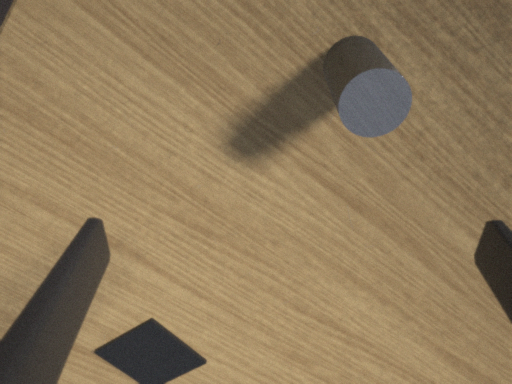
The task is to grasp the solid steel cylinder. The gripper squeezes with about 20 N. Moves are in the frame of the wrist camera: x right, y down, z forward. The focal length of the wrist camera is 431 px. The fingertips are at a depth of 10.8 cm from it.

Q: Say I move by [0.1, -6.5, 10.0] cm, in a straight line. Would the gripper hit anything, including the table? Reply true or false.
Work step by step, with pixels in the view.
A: Path of the gripper's tip: [292, 238] to [277, 80]
Height above the table: 14.8 cm to 2.9 cm
After 9.4 cm, a finger hits the solid steel cylinder at [394, 88].
Answer: true
